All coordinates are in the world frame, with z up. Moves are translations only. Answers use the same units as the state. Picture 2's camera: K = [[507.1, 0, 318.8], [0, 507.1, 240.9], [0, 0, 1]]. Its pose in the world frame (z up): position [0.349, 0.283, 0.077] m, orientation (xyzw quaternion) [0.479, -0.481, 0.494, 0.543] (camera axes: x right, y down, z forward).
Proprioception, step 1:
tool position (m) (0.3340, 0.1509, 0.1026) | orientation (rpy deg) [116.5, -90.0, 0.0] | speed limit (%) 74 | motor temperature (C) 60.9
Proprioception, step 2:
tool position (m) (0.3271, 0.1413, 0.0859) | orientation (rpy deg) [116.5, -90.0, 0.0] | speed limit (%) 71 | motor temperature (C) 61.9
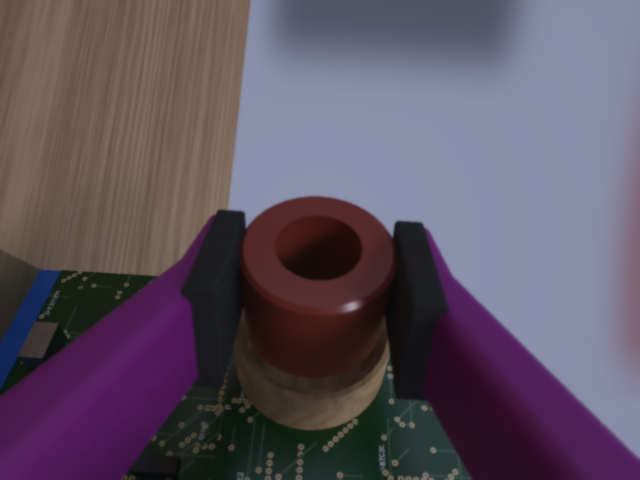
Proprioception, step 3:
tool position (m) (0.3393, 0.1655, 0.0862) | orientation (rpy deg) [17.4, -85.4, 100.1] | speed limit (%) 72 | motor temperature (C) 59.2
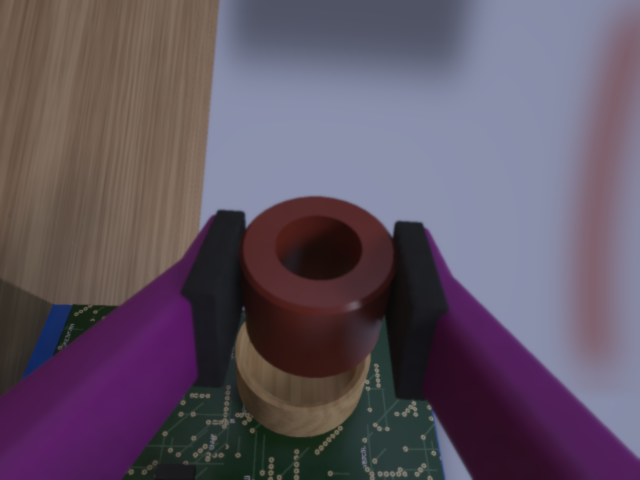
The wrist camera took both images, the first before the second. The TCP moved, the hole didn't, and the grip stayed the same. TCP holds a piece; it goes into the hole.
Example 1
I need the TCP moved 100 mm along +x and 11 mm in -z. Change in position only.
(0.1000, 0.0000, -0.0110)
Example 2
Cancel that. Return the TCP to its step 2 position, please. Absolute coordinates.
(0.3271, 0.1413, 0.0859)
